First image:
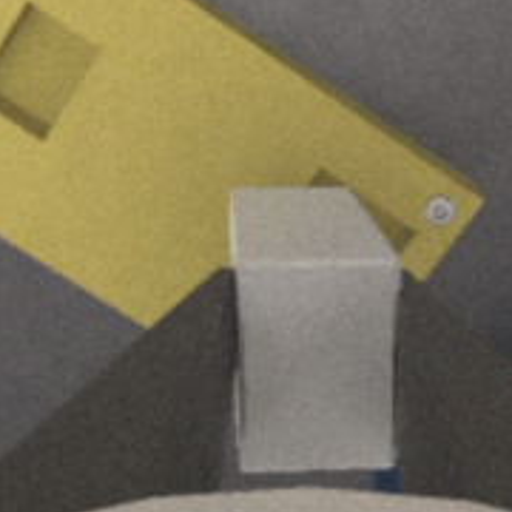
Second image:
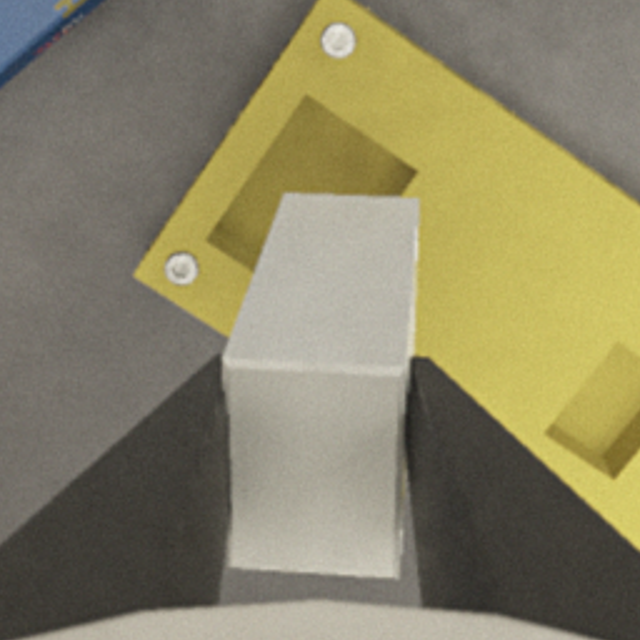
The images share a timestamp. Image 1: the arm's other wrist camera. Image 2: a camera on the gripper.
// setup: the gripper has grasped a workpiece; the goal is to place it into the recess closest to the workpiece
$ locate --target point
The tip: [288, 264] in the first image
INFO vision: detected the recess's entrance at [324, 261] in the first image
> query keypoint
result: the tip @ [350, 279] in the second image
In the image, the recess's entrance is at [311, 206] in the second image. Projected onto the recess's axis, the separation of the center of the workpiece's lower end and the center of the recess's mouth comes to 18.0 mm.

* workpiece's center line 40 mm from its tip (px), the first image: [311, 341]
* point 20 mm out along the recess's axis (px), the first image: [325, 304]
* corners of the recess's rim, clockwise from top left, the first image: [320, 166], [418, 232], [327, 351], [231, 290]
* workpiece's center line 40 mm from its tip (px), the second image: [322, 425]
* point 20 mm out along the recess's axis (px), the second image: [309, 241]
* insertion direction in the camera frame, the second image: [0.00, -0.27, 0.96]
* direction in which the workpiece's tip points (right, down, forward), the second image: [0.10, -0.38, 0.92]
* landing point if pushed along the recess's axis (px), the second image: [348, 244]
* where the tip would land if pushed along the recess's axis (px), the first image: [291, 228]

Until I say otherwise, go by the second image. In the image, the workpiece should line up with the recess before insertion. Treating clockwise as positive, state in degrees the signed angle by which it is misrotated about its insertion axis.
-34.1°

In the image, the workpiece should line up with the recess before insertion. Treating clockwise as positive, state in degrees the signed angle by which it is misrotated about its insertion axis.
-34.1°

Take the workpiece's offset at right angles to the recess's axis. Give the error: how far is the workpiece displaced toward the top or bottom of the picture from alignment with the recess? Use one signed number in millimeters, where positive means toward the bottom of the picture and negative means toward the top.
+6.0 mm

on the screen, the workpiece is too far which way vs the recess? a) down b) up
a

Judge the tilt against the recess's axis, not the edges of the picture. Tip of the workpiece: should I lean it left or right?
Left.

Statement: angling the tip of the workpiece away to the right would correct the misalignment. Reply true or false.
false

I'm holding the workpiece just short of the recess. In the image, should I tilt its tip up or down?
Down

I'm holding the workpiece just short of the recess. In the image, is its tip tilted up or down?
Up

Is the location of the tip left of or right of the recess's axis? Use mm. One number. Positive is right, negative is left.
5.8
